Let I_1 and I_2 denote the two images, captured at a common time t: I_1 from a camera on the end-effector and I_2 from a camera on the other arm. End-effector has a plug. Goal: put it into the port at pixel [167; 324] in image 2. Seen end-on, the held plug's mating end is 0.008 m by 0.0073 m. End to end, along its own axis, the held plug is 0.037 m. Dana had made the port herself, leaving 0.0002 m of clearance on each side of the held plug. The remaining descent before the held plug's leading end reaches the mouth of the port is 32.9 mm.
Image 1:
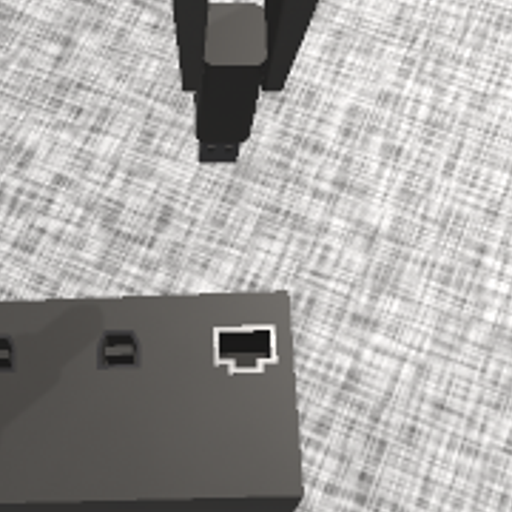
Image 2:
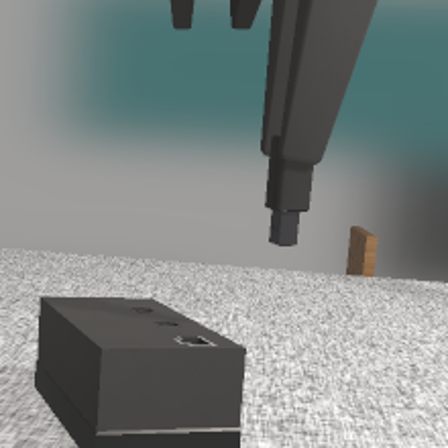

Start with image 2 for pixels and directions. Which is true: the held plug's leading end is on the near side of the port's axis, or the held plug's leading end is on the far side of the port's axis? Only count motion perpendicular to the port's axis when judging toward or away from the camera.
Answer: near side
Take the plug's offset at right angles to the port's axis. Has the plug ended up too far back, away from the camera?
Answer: No
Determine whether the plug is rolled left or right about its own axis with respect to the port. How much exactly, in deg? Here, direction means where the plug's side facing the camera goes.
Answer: left, 0.9°
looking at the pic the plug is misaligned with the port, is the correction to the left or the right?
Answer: to the left
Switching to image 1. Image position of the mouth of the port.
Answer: [118, 349]
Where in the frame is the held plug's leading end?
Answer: [217, 148]
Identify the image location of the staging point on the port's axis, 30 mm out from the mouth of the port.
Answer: [106, 298]
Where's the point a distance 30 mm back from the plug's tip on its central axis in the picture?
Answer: [230, 58]
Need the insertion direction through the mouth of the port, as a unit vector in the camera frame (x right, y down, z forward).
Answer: [0.06, 0.32, 0.94]
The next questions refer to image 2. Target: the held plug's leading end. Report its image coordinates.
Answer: [283, 244]
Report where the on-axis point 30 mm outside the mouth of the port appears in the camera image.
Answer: [172, 242]
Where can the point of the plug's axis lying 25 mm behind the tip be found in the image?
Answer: [290, 171]
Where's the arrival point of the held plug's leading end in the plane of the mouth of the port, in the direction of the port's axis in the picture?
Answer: [274, 337]
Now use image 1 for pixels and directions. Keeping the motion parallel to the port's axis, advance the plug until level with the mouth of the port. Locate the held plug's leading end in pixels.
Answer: [214, 223]
